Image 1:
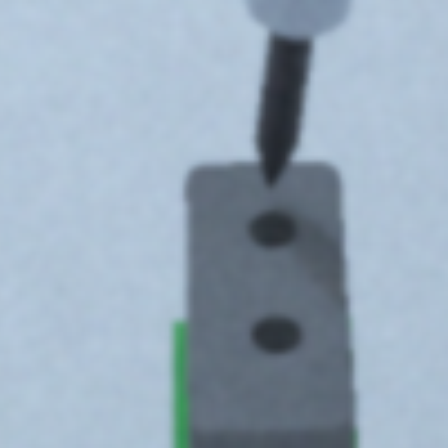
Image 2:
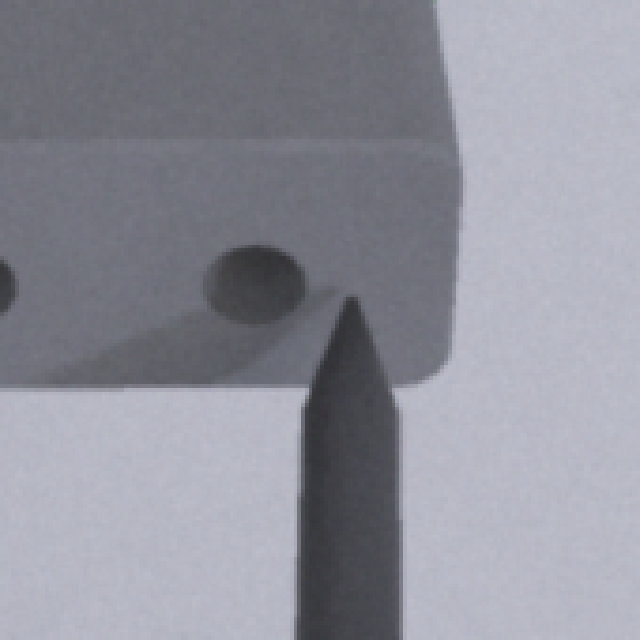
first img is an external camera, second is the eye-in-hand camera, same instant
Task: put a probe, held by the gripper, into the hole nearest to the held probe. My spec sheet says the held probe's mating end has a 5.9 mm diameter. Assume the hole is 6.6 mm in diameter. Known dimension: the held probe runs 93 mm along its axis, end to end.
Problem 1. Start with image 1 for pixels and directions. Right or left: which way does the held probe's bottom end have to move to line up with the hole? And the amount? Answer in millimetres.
0.4 mm right
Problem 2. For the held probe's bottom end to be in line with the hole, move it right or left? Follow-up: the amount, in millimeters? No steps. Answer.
0.4 mm right
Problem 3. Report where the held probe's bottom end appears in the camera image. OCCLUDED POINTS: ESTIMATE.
(269, 187)
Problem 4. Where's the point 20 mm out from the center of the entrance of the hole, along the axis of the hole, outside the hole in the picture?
(273, 116)
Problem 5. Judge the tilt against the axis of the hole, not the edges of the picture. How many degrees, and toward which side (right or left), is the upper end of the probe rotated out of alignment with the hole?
5° to the right
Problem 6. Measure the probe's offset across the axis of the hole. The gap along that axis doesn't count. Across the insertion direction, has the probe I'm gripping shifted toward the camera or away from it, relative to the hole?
It has shifted away from the camera.
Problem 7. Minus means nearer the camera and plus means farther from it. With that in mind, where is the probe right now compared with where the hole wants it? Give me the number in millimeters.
+6.0 mm
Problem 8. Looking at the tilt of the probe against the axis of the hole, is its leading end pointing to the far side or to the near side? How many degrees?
4° to the far side
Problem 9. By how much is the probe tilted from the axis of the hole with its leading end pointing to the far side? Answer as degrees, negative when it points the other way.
4
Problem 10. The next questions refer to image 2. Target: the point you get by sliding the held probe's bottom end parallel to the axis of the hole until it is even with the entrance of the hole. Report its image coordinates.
(350, 283)
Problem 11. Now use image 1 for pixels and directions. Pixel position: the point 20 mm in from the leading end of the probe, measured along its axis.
(284, 82)
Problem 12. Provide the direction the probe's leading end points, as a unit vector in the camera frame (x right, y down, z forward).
[-0.11, 0.79, 0.61]
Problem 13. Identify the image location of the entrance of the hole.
(272, 229)
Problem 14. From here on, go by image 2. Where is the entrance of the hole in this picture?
(254, 285)
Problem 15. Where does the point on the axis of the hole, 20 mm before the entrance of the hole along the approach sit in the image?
(266, 537)
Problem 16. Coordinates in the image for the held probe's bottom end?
(351, 300)
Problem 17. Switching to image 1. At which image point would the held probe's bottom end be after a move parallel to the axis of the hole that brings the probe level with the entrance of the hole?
(269, 196)
